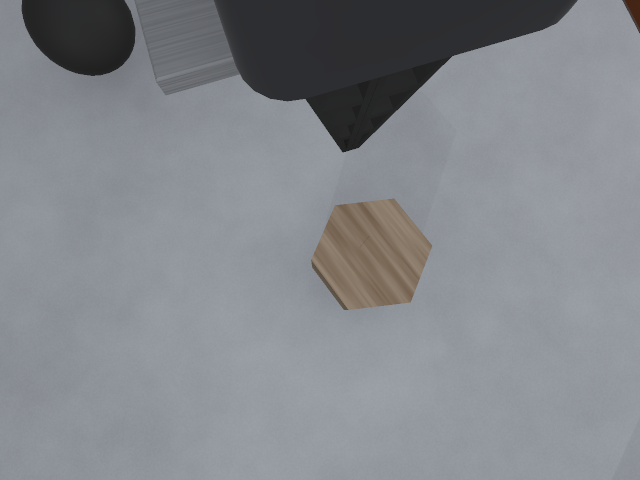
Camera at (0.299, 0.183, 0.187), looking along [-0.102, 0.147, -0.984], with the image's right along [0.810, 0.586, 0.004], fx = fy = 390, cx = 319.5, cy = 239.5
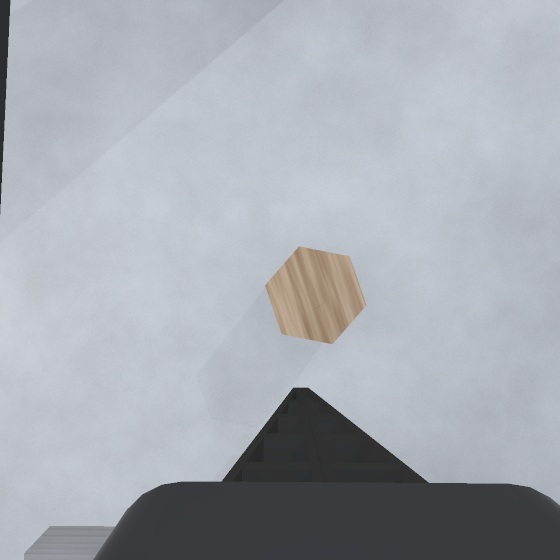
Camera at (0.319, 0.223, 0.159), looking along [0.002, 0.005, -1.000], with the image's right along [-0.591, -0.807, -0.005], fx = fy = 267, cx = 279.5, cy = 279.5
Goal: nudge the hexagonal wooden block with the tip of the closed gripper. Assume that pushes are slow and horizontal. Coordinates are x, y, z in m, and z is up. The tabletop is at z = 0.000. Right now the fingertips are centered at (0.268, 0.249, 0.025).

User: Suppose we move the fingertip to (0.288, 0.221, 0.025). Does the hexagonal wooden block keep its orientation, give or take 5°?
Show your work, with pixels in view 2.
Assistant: The push goes from (300, 392) to (321, 326).
In view 2, it goes mostly up.
The center of mass is at (312, 293).
The push's line passes right of the center of mass.
Pushing up, right of the center of mass, turns it counterclockwise.
Answer: No.

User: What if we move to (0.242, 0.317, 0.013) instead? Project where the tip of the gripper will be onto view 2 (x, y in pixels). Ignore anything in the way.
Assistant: (226, 494)

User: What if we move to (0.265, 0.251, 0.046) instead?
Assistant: (303, 420)
